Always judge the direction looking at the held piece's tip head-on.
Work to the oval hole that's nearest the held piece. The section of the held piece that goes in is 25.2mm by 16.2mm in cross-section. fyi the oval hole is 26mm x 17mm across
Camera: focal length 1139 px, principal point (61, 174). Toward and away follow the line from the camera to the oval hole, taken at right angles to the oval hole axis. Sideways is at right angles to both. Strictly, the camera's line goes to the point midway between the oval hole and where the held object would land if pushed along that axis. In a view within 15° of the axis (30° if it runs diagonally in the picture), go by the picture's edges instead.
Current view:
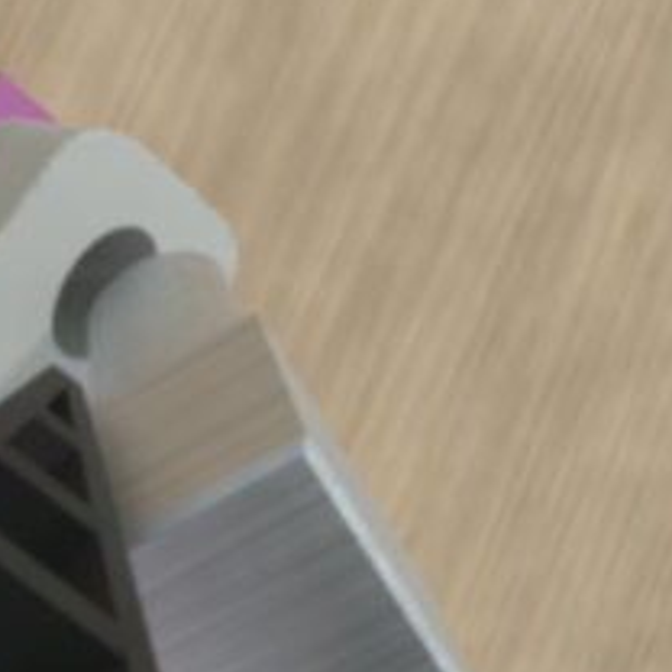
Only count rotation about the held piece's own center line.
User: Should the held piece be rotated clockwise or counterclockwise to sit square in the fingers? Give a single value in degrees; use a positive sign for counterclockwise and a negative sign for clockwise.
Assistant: -17
